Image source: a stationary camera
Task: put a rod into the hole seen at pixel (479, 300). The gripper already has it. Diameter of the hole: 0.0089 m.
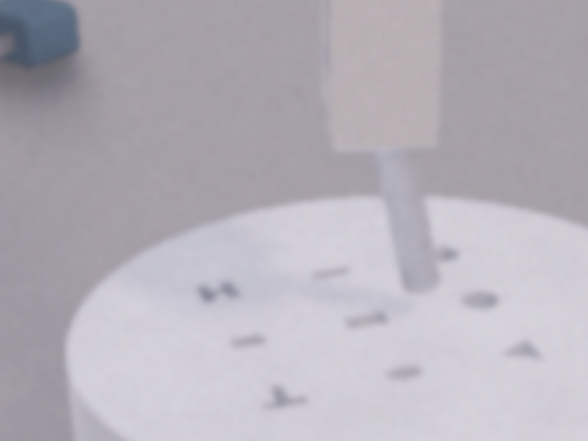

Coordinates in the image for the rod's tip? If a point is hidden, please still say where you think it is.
[421, 281]
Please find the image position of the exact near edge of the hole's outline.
[480, 309]
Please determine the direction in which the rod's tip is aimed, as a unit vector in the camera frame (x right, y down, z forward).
[0.14, 0.72, 0.68]
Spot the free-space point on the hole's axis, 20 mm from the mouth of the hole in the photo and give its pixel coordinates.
[480, 216]
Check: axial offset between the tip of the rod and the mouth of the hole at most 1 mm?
No
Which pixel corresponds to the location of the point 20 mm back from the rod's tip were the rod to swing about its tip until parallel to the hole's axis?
[419, 194]
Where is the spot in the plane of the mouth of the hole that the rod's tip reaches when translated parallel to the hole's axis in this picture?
[421, 317]
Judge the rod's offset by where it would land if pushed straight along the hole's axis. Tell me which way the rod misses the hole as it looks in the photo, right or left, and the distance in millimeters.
Left, 12.6 millimeters
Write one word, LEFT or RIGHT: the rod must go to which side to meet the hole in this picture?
RIGHT
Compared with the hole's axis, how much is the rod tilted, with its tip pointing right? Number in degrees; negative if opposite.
7.9
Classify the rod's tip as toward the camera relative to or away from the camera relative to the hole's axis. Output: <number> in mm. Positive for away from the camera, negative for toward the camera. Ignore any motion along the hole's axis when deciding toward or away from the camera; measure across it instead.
-7.8
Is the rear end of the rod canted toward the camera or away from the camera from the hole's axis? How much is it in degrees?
14.7 degrees toward
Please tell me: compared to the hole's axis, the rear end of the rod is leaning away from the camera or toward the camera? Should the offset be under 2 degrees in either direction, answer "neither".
Toward
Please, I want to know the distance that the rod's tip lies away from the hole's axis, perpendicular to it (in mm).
14.8
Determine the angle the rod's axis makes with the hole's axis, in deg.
16.6
